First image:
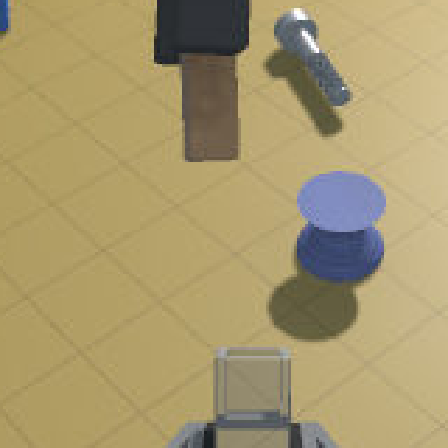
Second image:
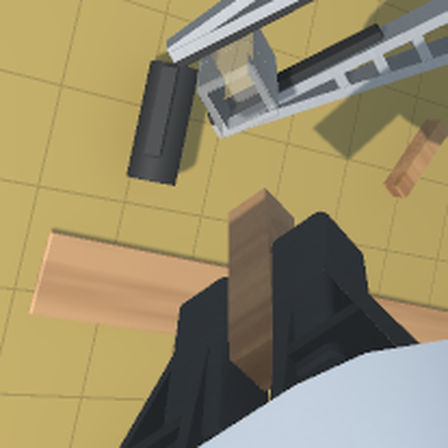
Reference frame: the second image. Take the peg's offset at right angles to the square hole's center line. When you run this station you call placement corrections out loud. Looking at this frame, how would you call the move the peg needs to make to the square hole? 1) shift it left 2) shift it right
1

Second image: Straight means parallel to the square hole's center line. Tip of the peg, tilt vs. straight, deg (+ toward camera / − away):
2°

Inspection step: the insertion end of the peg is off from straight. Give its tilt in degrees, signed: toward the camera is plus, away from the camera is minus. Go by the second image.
2°

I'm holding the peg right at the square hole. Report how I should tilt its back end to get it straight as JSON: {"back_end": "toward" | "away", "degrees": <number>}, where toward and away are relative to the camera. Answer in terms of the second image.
{"back_end": "toward", "degrees": 2}

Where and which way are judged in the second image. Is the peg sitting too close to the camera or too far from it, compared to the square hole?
Too far

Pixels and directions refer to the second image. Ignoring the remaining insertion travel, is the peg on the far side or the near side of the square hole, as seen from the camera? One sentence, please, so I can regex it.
It is on the far side.

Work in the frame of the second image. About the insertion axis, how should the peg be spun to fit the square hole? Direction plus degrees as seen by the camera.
CW 12°
